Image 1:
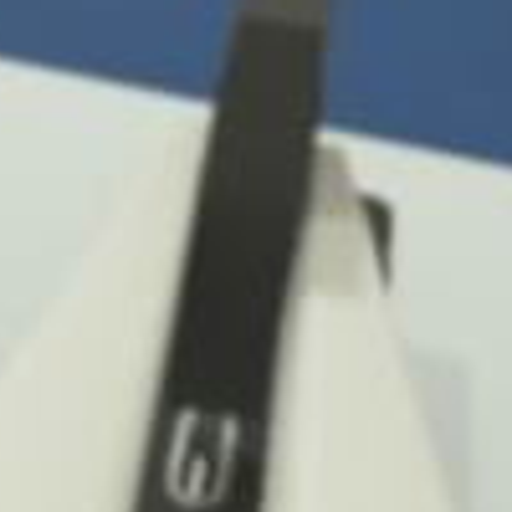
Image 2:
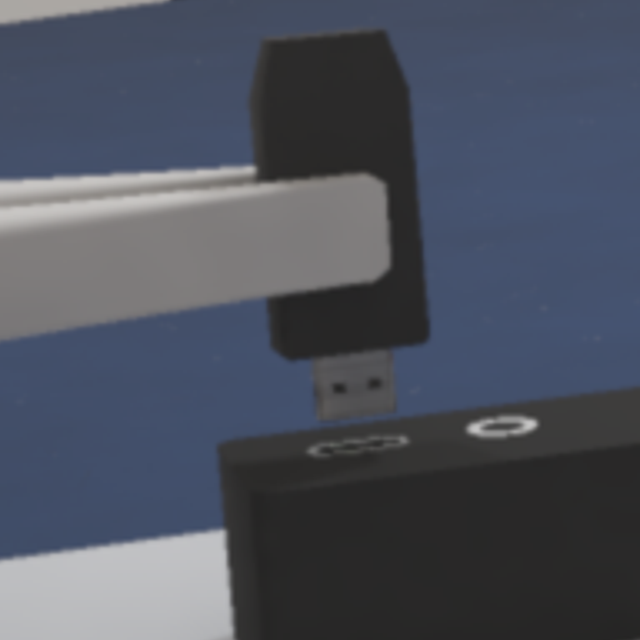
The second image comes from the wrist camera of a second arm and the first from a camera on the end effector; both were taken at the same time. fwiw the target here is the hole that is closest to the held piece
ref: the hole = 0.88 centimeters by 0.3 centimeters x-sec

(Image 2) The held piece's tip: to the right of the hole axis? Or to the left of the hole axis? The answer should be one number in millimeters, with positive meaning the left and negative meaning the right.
-0.1
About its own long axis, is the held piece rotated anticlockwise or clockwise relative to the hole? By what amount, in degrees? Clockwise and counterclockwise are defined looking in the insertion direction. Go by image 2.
anticlockwise, 1.7°
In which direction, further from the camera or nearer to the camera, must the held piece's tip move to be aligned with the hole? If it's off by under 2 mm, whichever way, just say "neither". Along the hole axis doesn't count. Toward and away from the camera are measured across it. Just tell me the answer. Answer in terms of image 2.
neither
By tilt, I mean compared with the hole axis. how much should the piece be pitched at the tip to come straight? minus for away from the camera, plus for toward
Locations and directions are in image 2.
-2.2°
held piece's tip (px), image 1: [209, 422]
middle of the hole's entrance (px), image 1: [201, 455]
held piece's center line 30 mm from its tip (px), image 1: [269, 87]
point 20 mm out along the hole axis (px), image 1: [250, 241]
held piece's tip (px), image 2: [357, 416]
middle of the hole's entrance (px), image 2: [358, 446]
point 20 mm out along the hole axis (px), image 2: [342, 251]
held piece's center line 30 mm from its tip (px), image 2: [331, 120]
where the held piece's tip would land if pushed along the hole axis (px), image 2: [359, 445]
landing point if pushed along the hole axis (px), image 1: [201, 454]
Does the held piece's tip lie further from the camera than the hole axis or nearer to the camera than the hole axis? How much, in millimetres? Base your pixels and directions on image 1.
further, 0.1 mm
